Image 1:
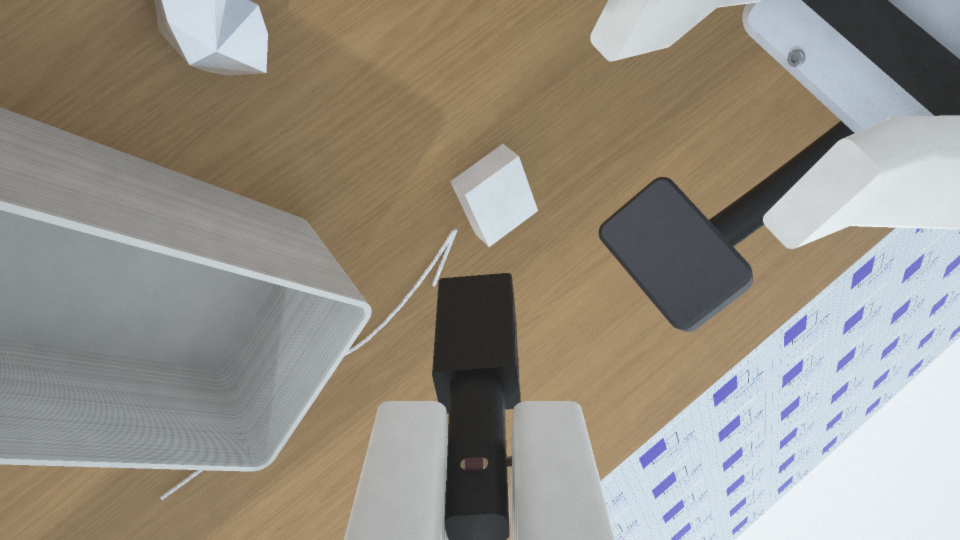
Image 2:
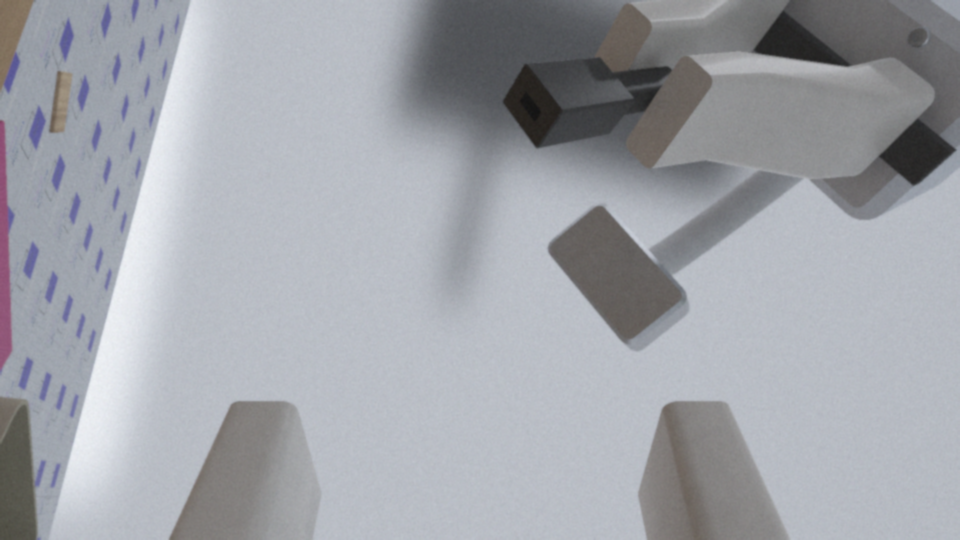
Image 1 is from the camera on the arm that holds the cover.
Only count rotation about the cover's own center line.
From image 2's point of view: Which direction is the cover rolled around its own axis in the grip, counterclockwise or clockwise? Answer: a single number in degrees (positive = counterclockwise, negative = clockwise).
-6
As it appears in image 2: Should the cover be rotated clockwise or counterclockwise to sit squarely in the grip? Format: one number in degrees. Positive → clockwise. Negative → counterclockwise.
-6
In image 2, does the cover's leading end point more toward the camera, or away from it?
toward
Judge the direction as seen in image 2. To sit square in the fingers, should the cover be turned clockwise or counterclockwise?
counterclockwise
